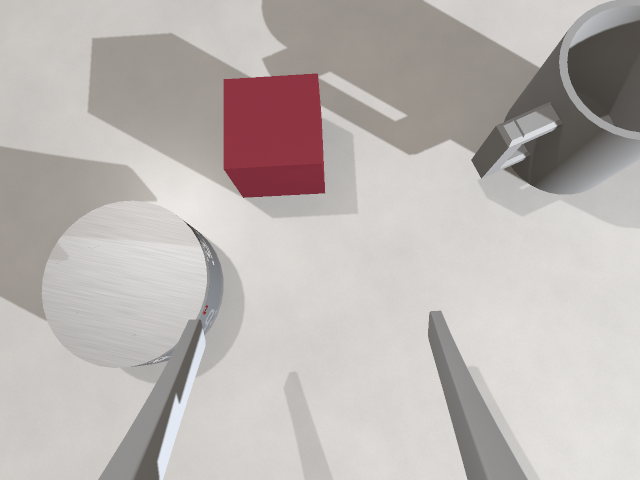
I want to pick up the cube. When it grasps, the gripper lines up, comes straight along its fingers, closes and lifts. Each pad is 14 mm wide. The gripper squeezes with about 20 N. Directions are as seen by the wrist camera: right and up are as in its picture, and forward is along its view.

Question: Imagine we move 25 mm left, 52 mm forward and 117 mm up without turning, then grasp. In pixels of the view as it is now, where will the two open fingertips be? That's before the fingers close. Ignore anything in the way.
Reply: [179, 82] and [356, 72]

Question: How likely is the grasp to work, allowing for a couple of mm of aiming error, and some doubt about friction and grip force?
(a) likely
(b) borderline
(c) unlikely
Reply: b

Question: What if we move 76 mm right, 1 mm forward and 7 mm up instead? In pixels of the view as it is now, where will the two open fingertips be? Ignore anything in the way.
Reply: [391, 312] and [618, 305]

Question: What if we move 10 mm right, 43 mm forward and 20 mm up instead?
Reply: [244, 274] and [428, 267]

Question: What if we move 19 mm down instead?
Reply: [203, 378] and [428, 371]
